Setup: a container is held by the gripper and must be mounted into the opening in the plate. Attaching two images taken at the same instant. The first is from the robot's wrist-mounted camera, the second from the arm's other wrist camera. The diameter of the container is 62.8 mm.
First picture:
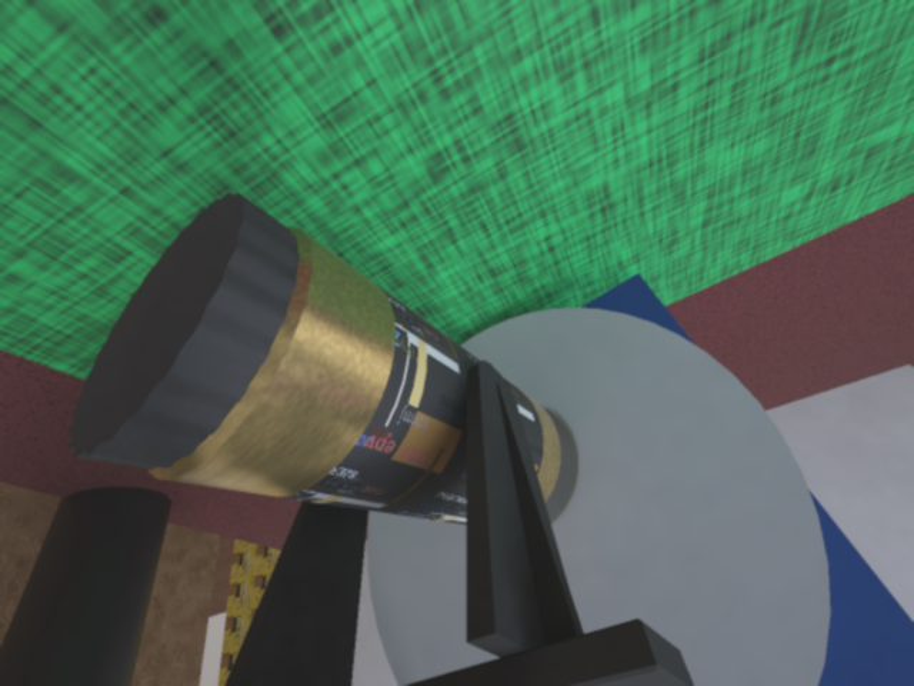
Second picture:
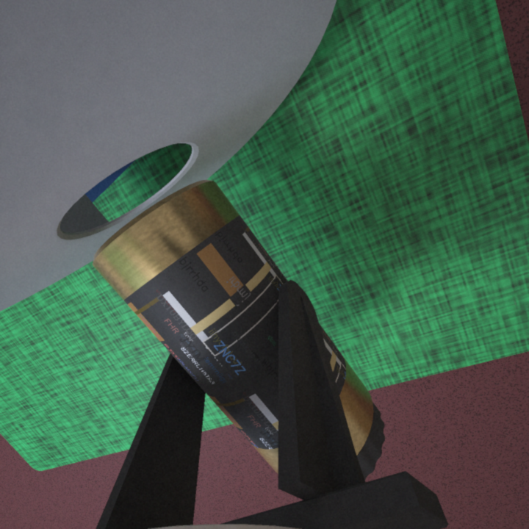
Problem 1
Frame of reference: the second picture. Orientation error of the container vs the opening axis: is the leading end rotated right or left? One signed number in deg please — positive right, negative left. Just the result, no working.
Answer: 0
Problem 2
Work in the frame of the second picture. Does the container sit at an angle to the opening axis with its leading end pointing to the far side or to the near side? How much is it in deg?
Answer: 0°
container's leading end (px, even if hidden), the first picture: (498, 456)
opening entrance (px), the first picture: (511, 461)
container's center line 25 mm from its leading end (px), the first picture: (469, 444)
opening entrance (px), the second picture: (135, 193)
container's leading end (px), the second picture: (155, 220)
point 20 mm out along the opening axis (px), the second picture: (165, 230)
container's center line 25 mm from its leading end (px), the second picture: (191, 264)
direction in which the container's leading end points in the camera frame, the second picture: [-0.58, -0.79, -0.19]
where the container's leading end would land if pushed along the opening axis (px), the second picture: (134, 193)
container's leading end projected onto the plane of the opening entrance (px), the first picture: (512, 462)
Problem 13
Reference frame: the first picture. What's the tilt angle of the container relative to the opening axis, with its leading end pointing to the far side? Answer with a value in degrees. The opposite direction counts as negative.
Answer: 0
